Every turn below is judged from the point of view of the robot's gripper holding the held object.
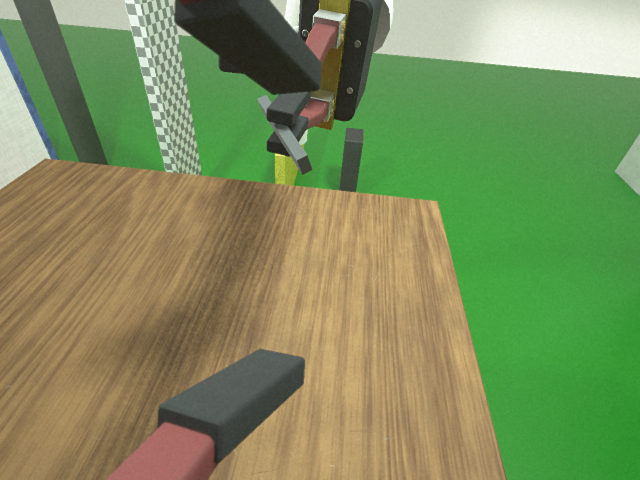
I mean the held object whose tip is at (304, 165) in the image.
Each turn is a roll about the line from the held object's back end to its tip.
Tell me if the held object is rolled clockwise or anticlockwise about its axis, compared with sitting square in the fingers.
clockwise
